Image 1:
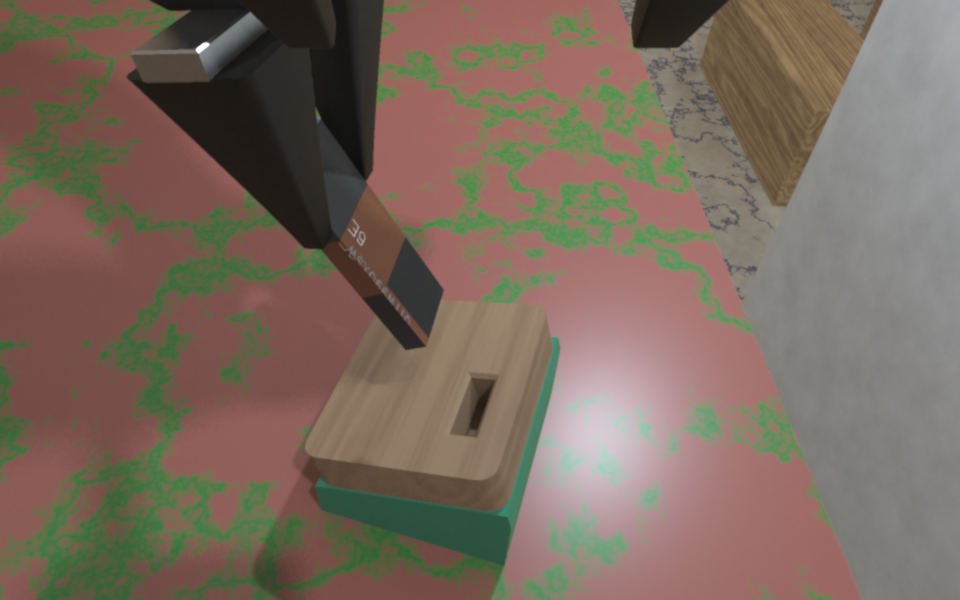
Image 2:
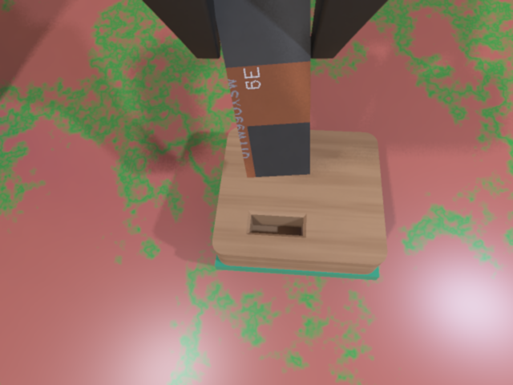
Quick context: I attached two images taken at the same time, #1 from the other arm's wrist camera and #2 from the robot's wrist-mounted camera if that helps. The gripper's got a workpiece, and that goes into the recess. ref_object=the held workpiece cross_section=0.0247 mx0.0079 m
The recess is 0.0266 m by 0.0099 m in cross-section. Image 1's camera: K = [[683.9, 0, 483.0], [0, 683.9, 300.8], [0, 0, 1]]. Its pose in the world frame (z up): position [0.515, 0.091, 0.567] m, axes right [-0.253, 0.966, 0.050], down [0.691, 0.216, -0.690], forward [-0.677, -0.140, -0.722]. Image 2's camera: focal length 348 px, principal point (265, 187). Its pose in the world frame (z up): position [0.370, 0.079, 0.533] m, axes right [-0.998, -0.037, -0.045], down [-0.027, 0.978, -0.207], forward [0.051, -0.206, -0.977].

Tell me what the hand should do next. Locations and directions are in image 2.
Swing the workpiece's tail end 4° to the right and 14° nearer to the camera, pivoting on its leading end. Twist it 4° clockwise, as seen from its tail end. Shift the workpiece 6.6 mm nearer to the camera. Then push it straight in.
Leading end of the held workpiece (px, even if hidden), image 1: (426, 320)
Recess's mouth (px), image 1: (472, 403)
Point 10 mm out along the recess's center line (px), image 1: (466, 386)
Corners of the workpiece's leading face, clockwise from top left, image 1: (426, 296), (443, 292), (426, 346), (408, 349)
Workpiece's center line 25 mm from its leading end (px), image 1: (385, 268)
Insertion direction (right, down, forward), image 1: [0.20, 0.73, 0.66]
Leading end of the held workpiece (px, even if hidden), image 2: (278, 169)
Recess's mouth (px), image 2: (276, 223)
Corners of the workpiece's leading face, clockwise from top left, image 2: (249, 165), (307, 162), (308, 174), (248, 177)
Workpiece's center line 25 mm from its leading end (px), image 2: (273, 119)
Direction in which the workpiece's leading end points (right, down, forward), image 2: [0.10, 0.66, 0.75]
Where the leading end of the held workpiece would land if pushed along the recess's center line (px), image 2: (277, 211)
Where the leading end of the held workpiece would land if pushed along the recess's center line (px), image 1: (455, 401)
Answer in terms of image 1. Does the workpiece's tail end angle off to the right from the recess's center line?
No
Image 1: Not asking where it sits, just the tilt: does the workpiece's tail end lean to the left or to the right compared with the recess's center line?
Left
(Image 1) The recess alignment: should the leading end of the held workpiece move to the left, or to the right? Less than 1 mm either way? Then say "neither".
Right
